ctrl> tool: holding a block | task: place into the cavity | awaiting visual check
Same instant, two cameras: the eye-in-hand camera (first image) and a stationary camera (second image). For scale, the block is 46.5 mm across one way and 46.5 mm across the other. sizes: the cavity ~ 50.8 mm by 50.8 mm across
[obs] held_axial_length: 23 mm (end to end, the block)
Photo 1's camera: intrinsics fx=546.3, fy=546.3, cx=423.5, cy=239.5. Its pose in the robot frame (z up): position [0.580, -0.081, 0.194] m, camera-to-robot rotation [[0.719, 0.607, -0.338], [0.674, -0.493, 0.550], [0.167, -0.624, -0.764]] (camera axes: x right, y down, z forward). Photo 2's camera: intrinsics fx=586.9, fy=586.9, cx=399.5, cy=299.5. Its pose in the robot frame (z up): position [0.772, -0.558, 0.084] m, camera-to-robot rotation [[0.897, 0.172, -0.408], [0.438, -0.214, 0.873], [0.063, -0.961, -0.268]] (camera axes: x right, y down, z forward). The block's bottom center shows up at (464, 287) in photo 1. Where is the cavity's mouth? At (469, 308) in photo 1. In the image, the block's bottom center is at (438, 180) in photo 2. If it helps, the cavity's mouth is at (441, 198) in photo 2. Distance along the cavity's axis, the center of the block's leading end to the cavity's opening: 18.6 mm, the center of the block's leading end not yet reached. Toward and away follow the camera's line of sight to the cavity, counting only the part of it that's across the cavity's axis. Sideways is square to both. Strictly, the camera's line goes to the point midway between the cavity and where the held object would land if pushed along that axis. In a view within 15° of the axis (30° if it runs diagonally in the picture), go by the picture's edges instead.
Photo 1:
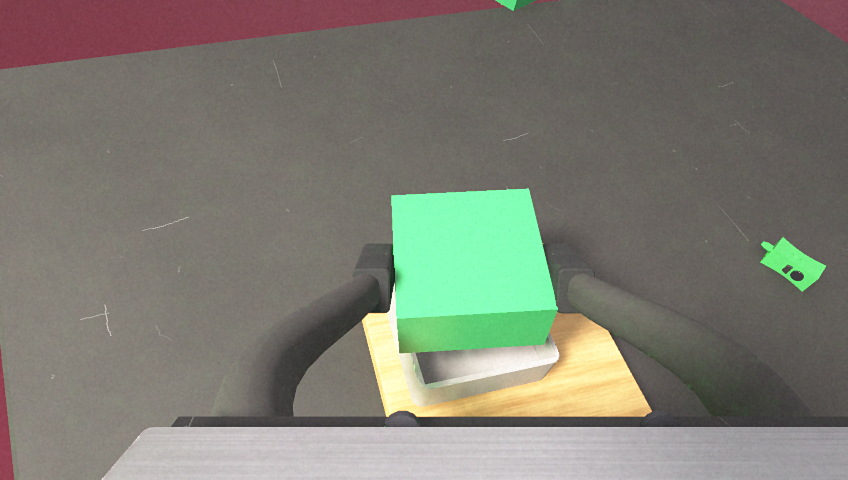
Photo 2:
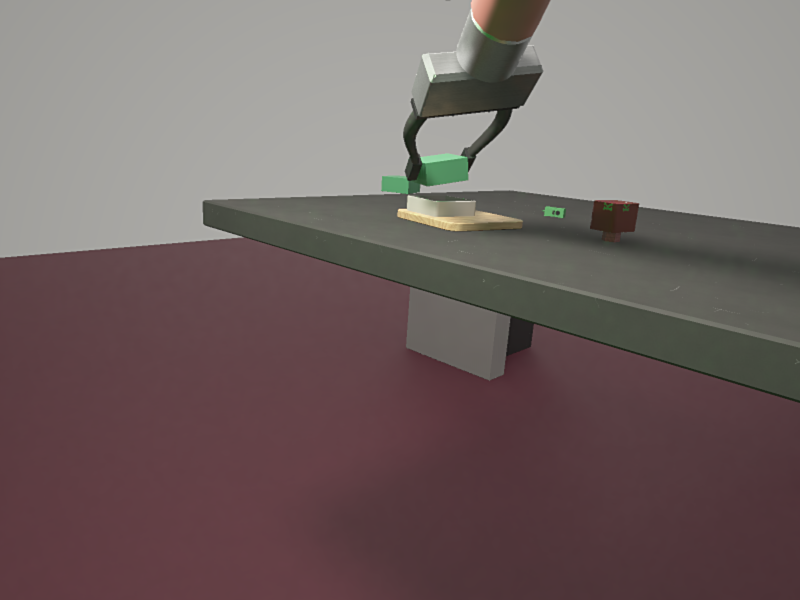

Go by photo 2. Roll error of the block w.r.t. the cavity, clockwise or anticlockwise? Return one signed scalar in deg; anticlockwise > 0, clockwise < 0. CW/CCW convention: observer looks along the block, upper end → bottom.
-13
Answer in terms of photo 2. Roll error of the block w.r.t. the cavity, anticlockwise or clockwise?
Clockwise
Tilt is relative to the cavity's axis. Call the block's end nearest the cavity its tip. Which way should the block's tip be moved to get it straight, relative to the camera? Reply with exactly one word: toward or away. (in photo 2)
toward
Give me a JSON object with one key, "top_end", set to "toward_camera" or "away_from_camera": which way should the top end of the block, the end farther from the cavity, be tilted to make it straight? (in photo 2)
{"top_end": "away_from_camera"}
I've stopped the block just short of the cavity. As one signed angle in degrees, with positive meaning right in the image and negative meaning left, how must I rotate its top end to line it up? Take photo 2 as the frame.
8°
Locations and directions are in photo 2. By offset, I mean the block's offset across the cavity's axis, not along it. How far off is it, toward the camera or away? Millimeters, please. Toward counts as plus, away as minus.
+6 mm
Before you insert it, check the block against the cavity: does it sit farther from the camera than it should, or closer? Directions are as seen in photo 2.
Closer
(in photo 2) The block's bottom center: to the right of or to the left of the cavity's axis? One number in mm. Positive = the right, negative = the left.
-5
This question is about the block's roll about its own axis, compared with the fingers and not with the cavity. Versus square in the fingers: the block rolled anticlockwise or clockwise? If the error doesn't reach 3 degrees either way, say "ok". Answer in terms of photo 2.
Anticlockwise
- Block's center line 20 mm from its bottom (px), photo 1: (467, 253)
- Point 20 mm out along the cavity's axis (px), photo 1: (483, 278)
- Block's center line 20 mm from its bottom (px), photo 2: (437, 161)
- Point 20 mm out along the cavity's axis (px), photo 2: (443, 179)
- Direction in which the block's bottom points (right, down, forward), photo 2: [0.08, 0.93, 0.36]
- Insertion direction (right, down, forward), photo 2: [-0.06, 0.96, 0.27]
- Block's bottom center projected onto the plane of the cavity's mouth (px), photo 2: (437, 198)
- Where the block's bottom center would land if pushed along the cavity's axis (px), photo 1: (452, 315)
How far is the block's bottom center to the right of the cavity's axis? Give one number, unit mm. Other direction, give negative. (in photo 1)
-5
